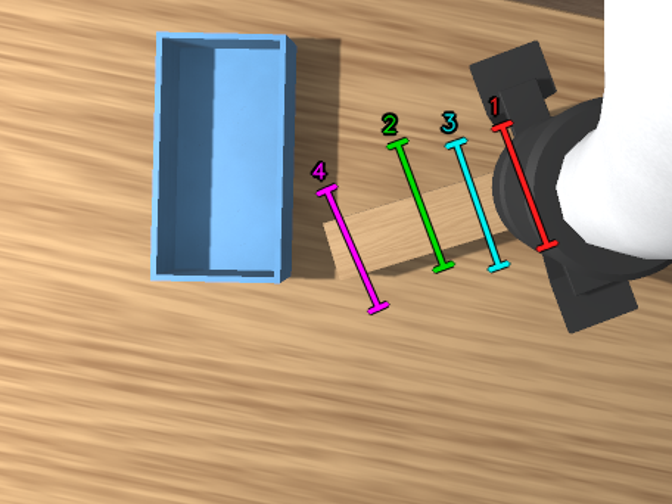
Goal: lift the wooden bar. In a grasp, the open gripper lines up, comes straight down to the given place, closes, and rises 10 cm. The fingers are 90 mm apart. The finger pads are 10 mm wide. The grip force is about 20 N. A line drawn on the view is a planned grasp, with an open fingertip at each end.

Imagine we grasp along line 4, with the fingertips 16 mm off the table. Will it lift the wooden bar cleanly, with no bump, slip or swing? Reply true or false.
true
